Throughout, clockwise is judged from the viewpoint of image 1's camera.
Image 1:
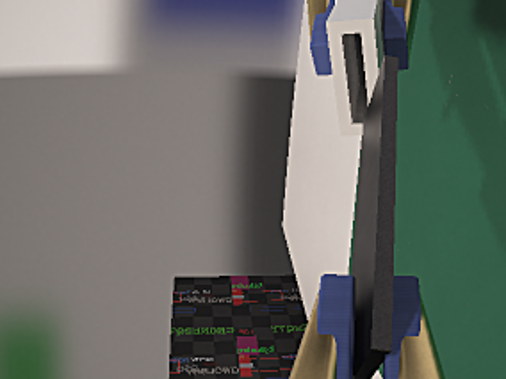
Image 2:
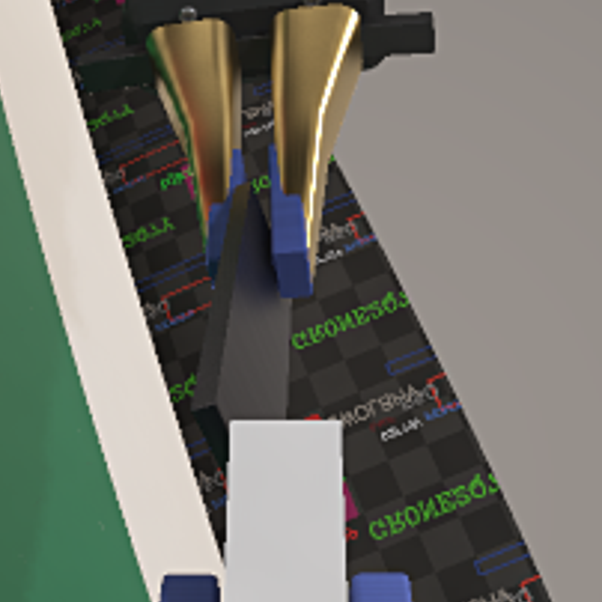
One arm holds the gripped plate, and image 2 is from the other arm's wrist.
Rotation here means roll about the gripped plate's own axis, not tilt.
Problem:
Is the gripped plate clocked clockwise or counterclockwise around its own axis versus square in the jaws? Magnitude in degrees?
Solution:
clockwise, 12°

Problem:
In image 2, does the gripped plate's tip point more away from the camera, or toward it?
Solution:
toward

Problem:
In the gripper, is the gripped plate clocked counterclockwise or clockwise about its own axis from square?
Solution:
clockwise
